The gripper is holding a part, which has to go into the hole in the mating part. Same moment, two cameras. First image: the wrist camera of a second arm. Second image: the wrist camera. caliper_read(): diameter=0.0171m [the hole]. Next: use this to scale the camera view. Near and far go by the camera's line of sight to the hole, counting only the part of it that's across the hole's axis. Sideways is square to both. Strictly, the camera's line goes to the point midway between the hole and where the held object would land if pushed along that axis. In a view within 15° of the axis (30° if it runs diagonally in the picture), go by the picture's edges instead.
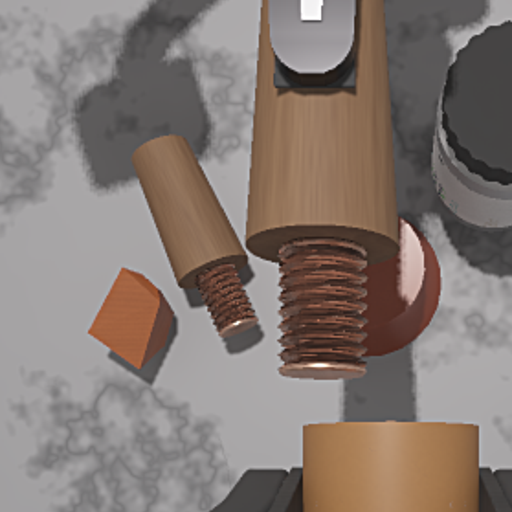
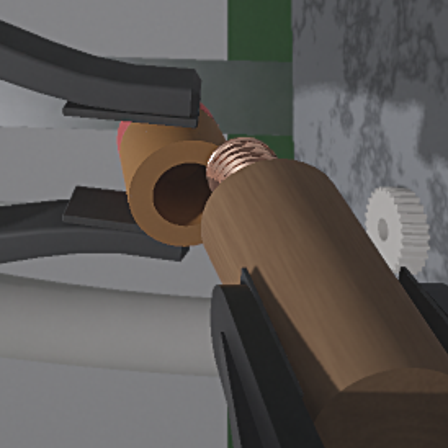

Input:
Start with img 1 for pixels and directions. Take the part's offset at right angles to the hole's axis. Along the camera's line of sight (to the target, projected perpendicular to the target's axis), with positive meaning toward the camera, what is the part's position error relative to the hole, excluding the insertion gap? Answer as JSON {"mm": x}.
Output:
{"mm": -9.7}
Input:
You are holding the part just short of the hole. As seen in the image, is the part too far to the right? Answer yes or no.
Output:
No
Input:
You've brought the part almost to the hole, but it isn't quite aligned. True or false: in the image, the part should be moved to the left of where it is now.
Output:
False
